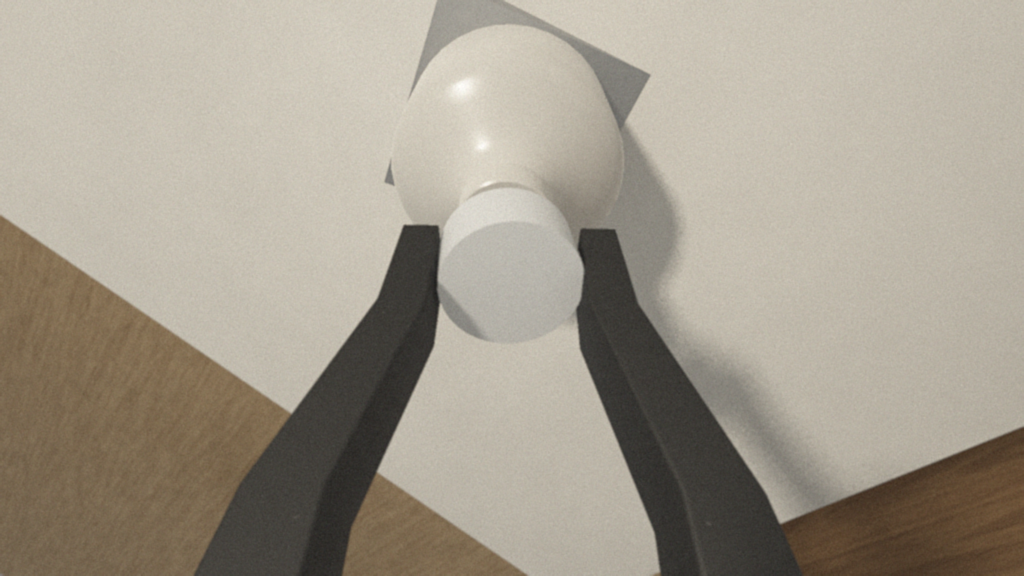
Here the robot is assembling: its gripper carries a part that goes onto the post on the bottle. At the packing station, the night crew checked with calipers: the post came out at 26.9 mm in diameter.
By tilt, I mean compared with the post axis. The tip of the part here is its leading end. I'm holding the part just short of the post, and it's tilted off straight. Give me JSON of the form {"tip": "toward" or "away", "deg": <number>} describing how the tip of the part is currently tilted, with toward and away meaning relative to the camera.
{"tip": "away", "deg": 3}
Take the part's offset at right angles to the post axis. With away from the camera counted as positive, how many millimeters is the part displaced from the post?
-2.3 mm
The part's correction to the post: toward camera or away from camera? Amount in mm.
Away from camera, 2.3 mm.
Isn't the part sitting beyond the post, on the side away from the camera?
No
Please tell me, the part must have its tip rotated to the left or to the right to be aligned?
To the right.
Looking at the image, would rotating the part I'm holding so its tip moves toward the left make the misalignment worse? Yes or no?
Yes
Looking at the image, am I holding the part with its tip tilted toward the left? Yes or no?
Yes
